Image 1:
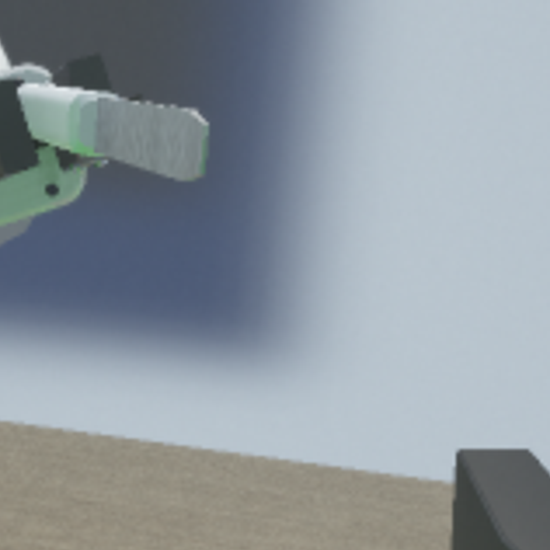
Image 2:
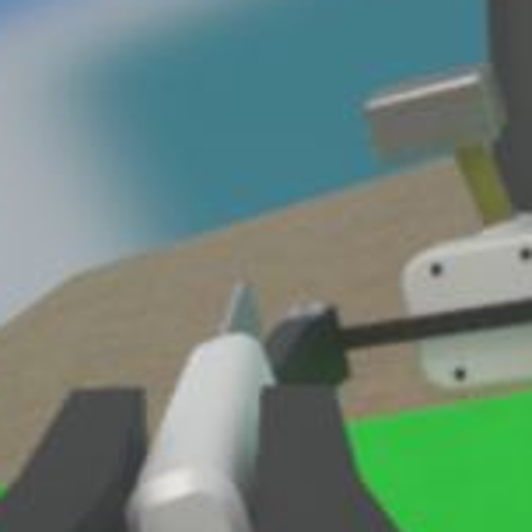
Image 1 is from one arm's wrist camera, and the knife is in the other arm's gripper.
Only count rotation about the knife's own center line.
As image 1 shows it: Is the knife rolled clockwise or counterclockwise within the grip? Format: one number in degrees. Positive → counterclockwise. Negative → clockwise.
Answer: -19
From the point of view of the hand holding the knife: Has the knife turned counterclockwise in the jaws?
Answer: Yes
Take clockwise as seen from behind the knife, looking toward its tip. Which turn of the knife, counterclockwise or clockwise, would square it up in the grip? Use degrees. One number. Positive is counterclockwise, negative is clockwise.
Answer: -19
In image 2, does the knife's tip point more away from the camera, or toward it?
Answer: Away
